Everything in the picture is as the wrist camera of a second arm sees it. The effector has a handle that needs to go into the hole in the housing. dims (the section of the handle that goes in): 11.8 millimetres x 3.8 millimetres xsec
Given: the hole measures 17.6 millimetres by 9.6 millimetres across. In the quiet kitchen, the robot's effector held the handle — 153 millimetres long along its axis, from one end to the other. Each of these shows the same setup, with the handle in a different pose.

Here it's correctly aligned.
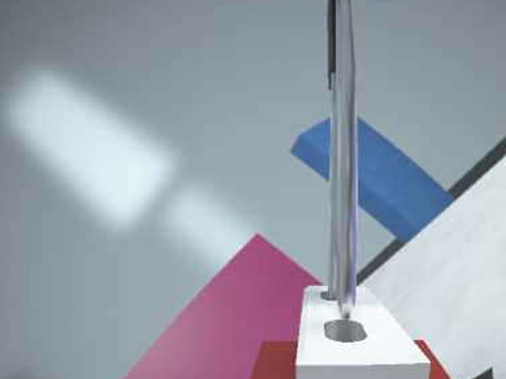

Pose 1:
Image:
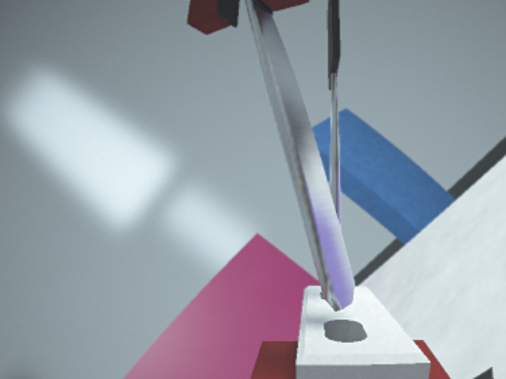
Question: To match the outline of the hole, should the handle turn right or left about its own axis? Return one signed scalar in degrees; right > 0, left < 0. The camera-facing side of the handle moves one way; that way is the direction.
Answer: 36
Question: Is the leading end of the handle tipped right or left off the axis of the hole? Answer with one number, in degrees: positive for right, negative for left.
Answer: 15
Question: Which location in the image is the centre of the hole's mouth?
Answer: (344, 329)
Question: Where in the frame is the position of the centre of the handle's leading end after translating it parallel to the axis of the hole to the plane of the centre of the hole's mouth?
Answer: (343, 323)

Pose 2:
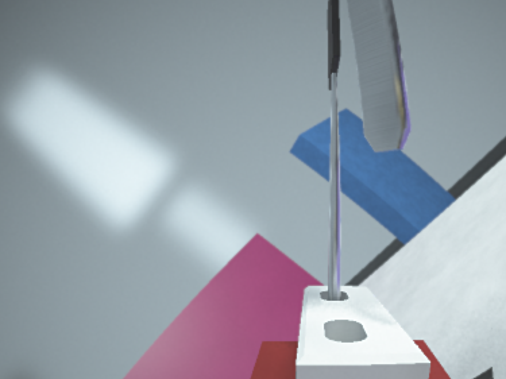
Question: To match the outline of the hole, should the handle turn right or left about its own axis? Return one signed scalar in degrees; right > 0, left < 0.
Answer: -39
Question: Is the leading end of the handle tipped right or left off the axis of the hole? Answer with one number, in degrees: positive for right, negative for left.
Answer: 5
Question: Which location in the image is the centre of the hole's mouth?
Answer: (344, 329)
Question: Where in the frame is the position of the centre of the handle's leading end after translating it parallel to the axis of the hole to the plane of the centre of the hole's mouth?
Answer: (384, 336)

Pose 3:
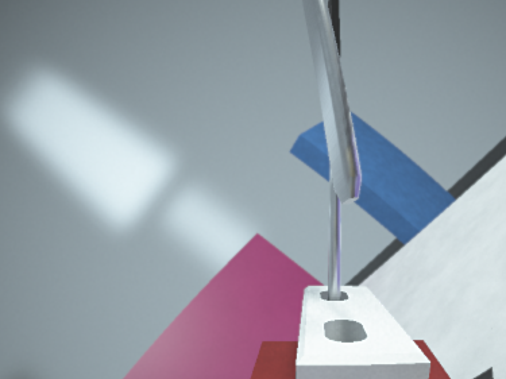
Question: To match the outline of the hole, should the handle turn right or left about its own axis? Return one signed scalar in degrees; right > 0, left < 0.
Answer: -11
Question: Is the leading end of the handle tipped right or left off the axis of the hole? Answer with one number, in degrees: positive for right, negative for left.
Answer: 8
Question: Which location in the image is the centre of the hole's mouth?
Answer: (344, 329)
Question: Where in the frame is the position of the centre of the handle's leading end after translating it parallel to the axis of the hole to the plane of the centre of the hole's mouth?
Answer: (347, 332)

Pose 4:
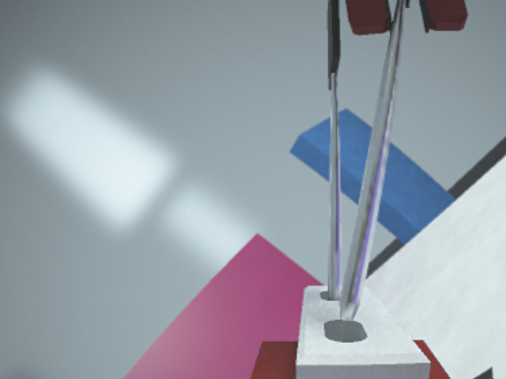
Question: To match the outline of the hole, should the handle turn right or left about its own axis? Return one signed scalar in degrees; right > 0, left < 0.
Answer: 15
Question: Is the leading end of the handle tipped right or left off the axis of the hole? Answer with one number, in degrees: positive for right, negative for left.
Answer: -10
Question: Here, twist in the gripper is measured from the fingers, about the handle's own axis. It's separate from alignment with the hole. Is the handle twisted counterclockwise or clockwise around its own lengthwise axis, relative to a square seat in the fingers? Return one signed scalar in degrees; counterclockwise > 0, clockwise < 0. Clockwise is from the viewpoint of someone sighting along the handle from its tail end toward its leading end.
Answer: 2
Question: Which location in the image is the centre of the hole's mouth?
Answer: (344, 329)
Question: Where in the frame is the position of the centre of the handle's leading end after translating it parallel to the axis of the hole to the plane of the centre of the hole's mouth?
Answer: (346, 332)

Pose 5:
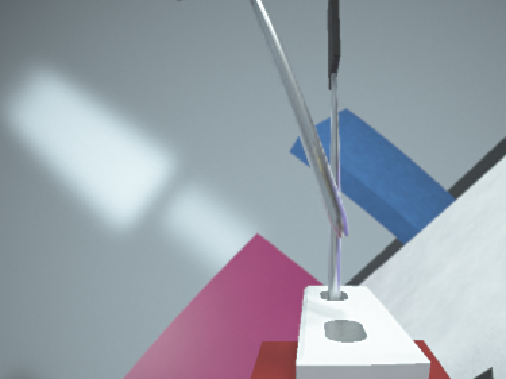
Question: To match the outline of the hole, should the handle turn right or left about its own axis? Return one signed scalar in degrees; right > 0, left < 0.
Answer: 0
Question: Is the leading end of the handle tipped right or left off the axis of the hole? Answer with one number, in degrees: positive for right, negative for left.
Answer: 19
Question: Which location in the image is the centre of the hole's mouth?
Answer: (344, 329)
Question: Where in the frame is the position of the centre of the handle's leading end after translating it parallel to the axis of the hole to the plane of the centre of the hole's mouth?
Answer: (342, 323)

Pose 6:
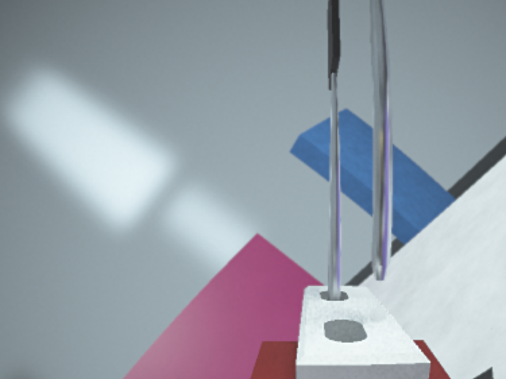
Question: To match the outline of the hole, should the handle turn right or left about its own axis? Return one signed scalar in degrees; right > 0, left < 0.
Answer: 18
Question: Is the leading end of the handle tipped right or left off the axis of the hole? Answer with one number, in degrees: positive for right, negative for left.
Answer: 0
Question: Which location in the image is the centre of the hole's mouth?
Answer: (344, 329)
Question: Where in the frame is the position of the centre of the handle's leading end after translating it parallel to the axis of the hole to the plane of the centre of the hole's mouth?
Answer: (378, 321)

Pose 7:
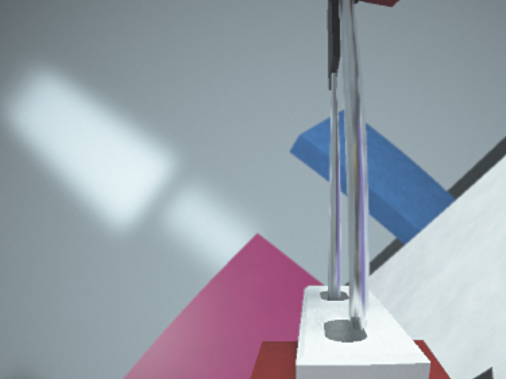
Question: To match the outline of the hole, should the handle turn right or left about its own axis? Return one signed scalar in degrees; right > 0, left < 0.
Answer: 15
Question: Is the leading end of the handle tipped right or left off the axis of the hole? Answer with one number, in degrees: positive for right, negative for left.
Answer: 2
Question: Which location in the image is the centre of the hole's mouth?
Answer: (344, 329)
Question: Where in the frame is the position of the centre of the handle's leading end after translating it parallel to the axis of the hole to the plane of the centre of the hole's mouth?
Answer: (359, 326)
